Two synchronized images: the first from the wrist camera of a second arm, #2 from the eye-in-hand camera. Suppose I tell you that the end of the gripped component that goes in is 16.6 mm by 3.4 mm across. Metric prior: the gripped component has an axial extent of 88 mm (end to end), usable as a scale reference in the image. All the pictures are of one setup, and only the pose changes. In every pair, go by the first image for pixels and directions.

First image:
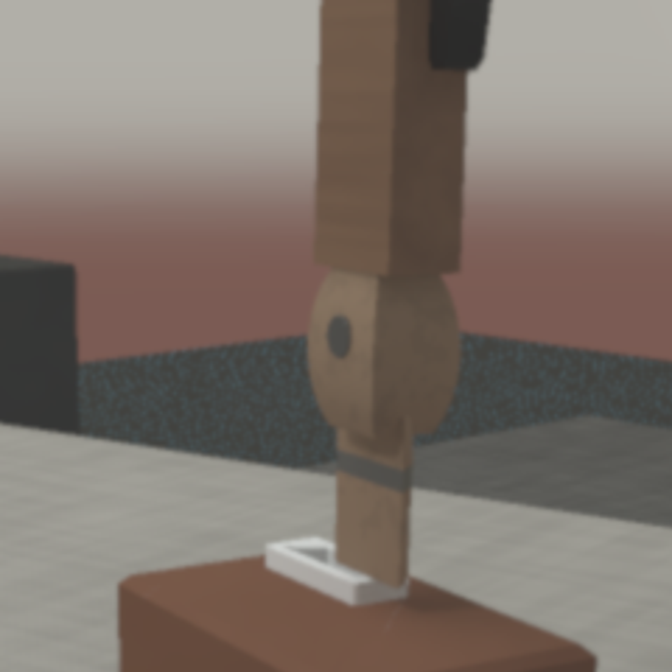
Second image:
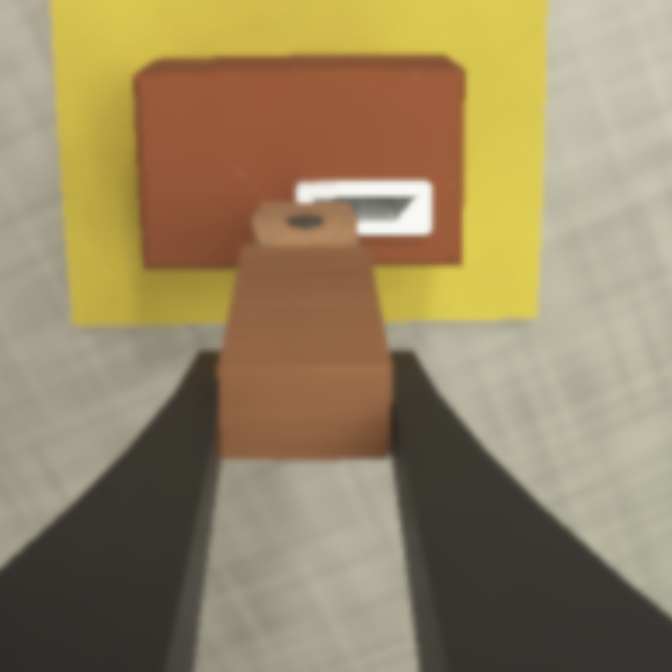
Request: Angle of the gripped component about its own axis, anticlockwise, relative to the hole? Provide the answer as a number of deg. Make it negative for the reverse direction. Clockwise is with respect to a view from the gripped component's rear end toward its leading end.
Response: -1
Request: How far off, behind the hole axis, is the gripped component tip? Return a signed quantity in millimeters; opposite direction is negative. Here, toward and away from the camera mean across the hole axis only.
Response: -9.2
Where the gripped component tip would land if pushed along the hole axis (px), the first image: [375, 577]

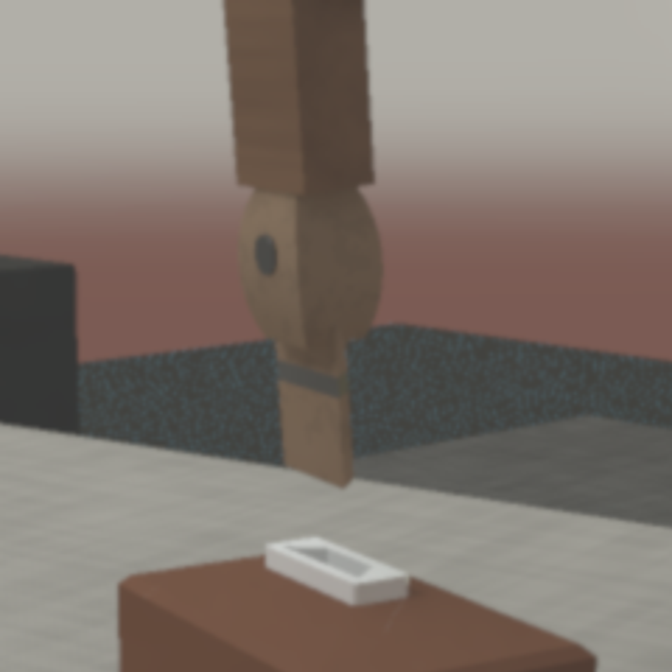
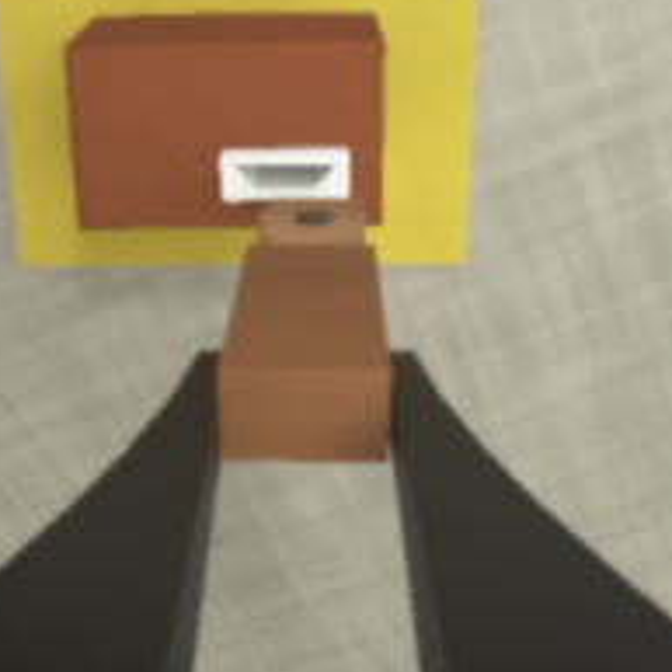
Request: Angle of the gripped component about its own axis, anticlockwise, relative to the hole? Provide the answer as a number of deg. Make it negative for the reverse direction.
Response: 0
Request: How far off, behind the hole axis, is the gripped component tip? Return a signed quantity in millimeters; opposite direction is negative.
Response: 5.7
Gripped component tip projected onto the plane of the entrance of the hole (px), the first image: [323, 549]

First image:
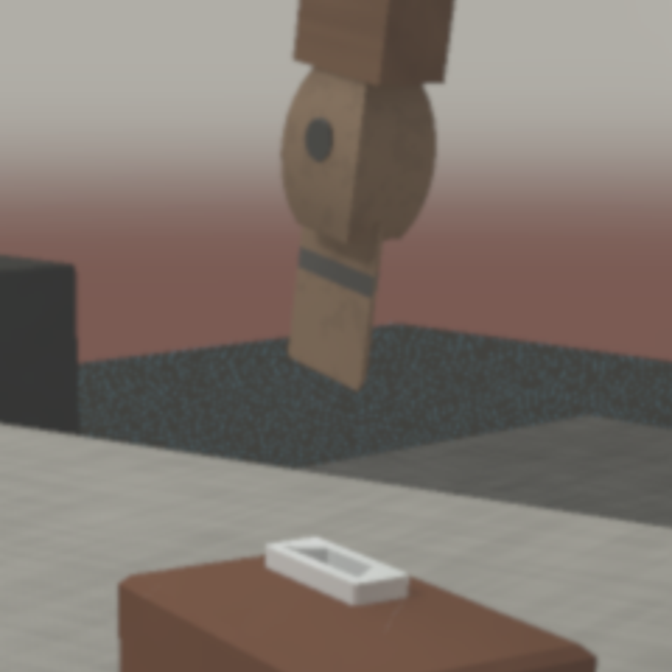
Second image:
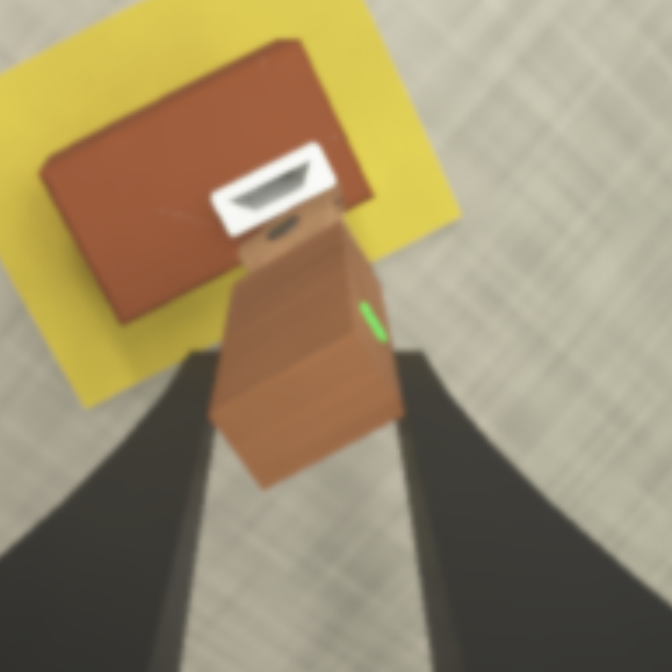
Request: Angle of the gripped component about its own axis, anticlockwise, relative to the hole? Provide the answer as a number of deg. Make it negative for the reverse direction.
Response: 6
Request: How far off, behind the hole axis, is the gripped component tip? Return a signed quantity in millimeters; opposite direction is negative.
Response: 2.4
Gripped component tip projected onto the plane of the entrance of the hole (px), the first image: [330, 555]

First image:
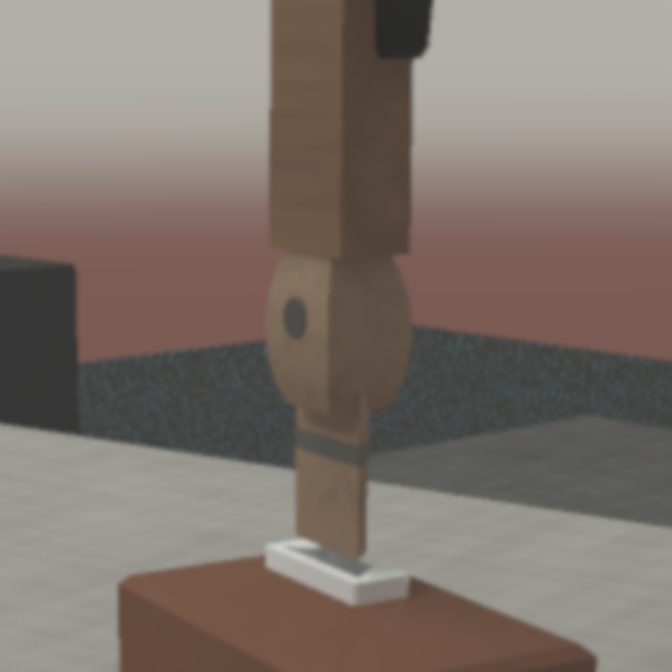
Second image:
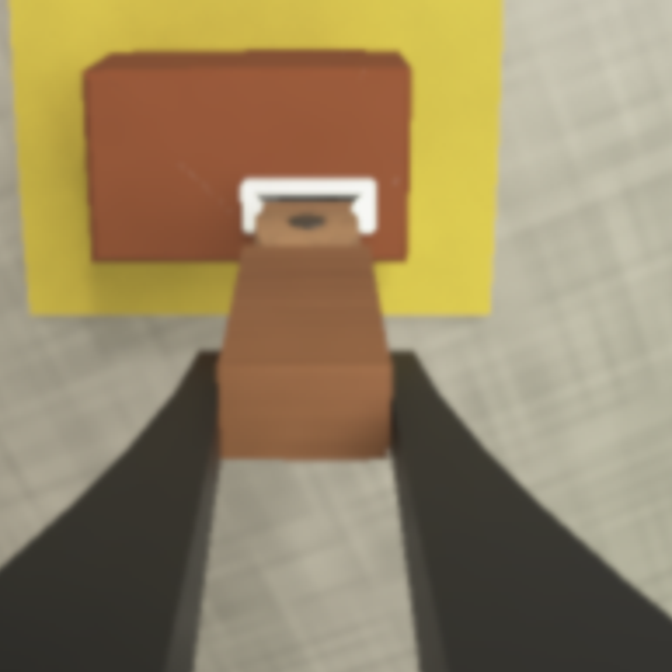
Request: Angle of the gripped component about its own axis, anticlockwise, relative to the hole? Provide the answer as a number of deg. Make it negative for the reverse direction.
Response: 0
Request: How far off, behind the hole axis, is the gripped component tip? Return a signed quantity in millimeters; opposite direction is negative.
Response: -0.2
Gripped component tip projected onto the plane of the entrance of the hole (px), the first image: [335, 559]

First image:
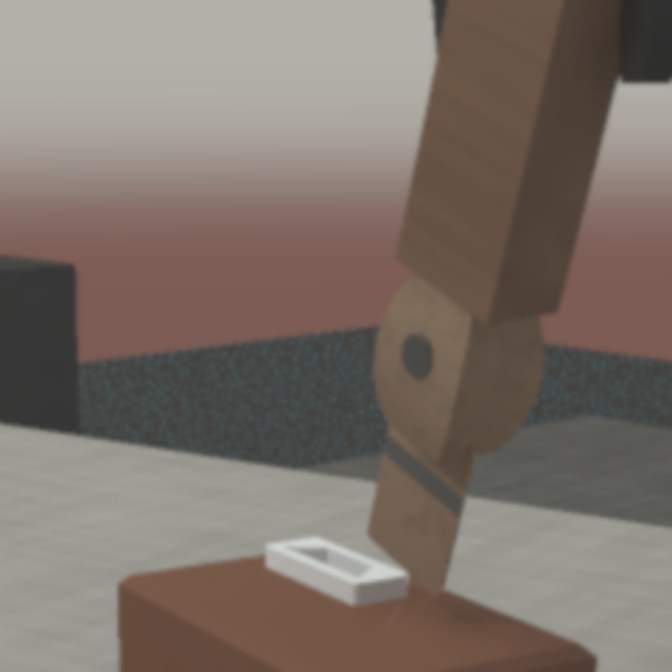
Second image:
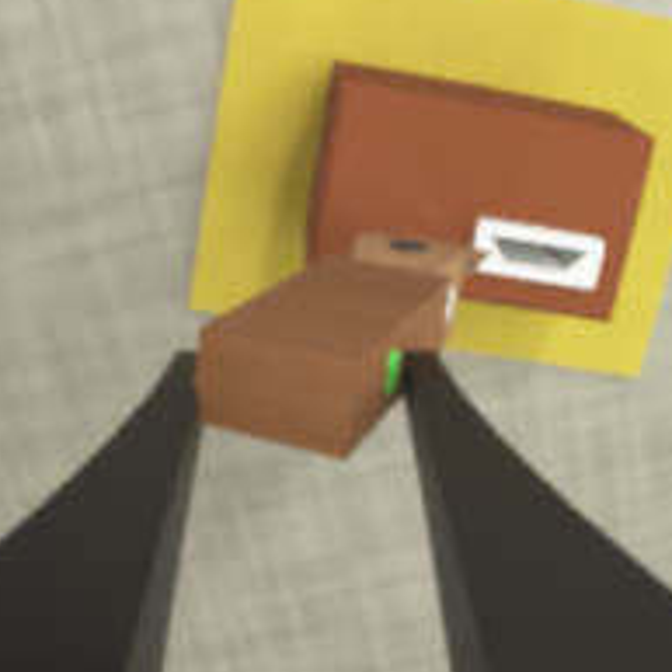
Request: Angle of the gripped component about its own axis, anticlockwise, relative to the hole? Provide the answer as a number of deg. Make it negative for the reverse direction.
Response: 4
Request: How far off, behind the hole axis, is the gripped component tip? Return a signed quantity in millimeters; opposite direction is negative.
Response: -13.8
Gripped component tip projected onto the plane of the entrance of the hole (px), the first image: [410, 586]

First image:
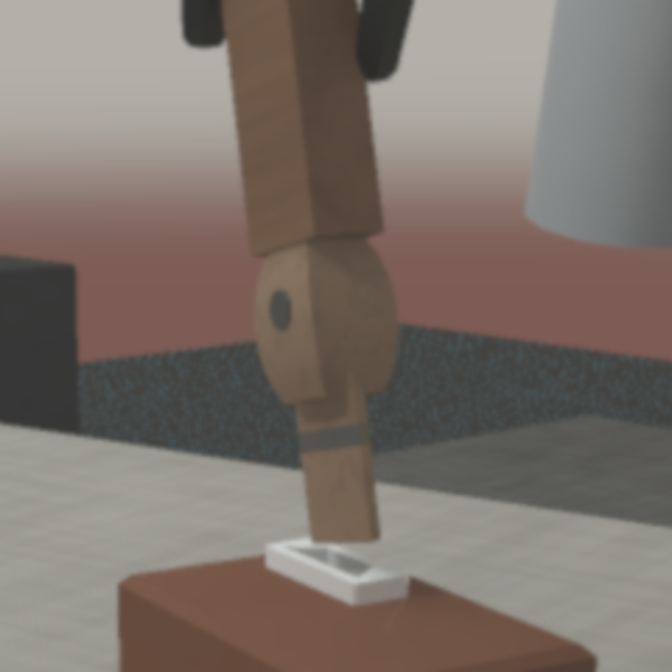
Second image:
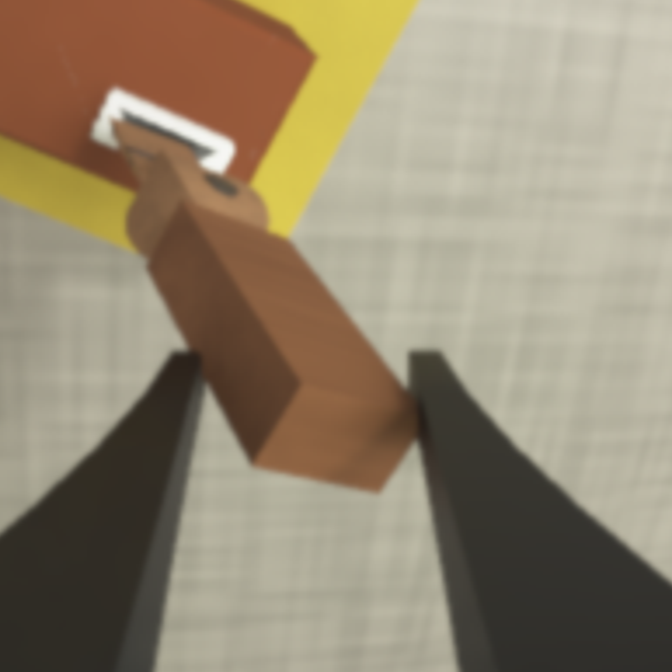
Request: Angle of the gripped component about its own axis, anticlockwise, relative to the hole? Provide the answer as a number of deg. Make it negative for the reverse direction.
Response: -1
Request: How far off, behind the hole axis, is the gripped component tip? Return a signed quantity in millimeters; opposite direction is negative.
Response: -3.5
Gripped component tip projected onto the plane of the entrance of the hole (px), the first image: [350, 565]
